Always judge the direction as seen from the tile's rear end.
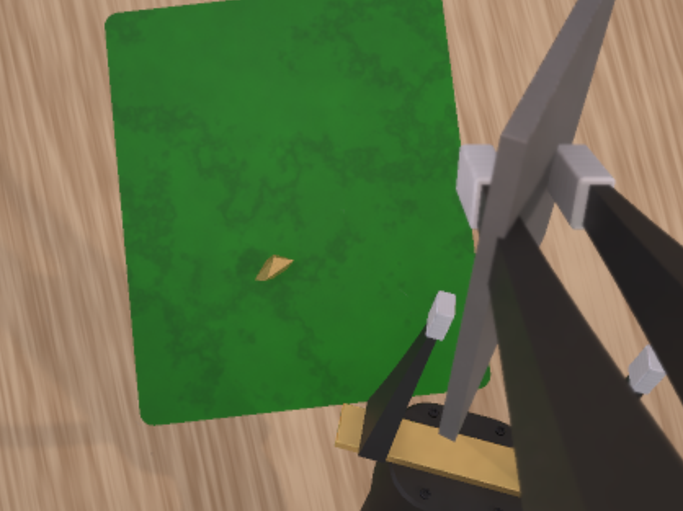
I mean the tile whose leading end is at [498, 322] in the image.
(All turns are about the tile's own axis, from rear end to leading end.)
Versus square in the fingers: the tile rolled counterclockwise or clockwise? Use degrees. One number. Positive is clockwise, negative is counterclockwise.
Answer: 29
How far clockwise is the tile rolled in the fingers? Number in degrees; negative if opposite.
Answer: 29
